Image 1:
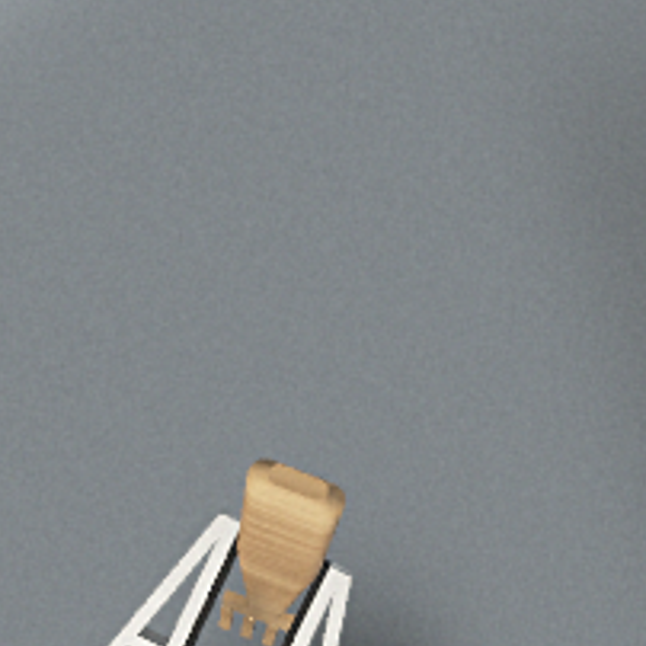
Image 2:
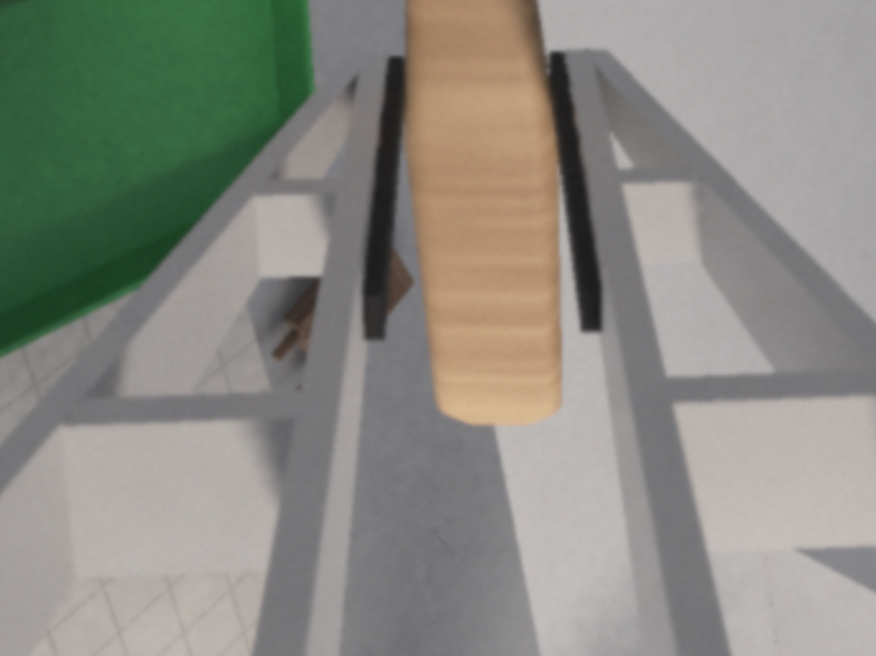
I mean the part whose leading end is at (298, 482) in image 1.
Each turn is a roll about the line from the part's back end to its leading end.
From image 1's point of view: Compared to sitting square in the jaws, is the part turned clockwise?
no
